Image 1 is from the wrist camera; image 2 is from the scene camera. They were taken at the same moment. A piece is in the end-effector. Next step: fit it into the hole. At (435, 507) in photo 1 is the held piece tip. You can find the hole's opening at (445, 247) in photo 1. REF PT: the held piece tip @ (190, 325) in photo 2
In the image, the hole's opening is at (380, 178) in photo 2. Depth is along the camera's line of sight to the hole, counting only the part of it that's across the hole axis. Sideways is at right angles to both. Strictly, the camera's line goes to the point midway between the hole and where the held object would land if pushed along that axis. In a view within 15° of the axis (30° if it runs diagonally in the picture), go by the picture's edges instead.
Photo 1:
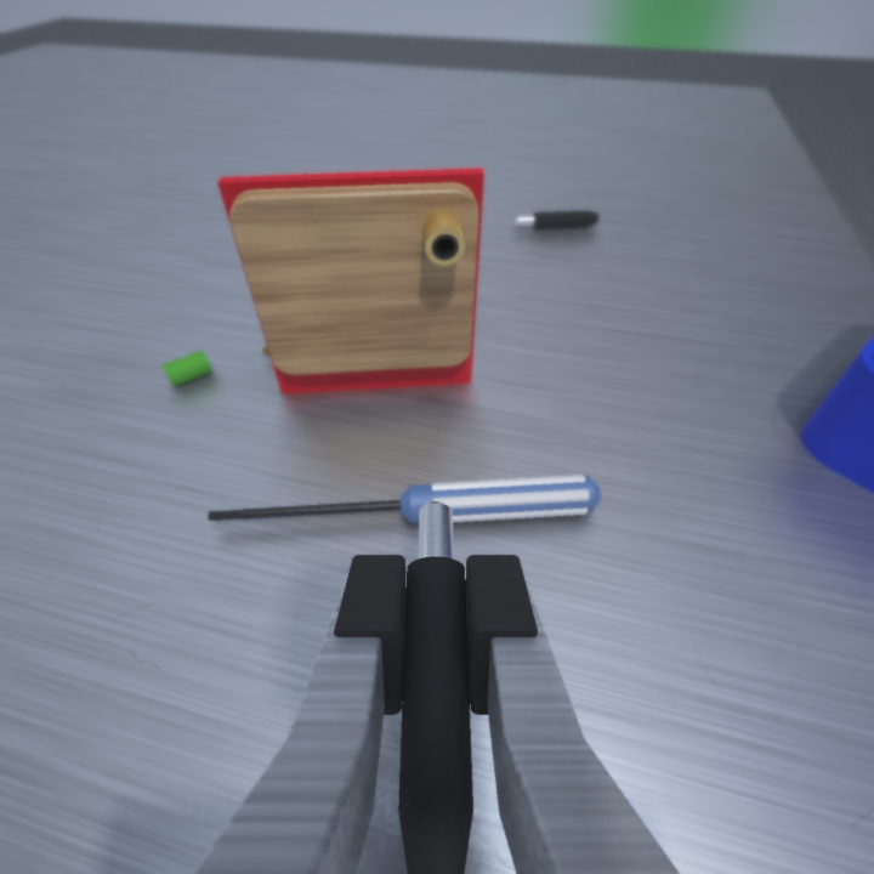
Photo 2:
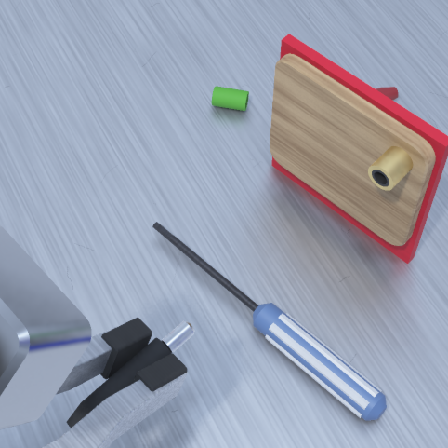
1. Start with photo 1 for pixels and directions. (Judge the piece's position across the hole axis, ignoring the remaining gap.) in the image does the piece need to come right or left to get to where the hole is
right
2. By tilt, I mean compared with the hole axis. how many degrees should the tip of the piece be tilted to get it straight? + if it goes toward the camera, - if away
-4°
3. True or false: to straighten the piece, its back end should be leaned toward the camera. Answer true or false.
true
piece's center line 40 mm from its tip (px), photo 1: (435, 796)
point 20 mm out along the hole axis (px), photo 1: (452, 284)
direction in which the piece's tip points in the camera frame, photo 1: [0.00, -0.79, 0.61]
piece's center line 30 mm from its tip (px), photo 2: (118, 388)
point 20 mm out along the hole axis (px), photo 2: (346, 212)
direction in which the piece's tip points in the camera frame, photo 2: [0.73, -0.59, 0.34]
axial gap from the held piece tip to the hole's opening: 88.9 mm
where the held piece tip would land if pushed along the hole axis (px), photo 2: (358, 163)
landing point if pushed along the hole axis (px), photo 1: (410, 249)
